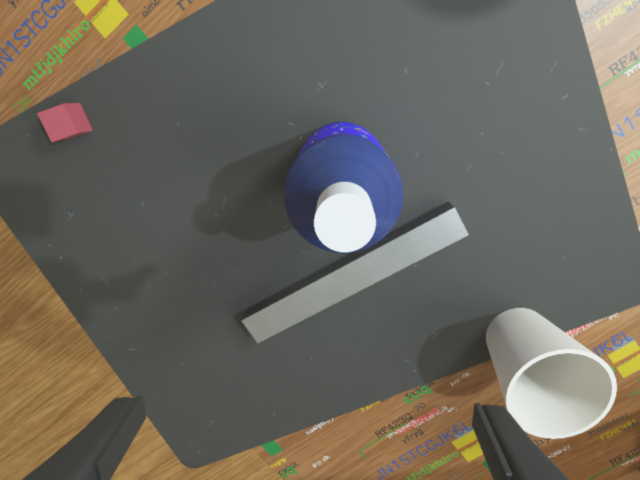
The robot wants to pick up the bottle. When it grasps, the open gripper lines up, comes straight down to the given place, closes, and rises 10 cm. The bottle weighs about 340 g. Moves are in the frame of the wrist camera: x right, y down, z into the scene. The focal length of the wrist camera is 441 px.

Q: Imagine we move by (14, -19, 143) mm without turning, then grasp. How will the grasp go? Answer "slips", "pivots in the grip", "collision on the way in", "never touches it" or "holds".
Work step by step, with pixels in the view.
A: Open fingertips: (274, 273) and (407, 274)
Their height above the table: 143 mm
Way in: clear.
Between the pads: nothing. They close 19 mm to the side of it.
Answer: never touches it

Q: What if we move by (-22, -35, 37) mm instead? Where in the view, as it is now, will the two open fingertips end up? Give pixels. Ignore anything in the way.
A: (123, 248) and (358, 250)
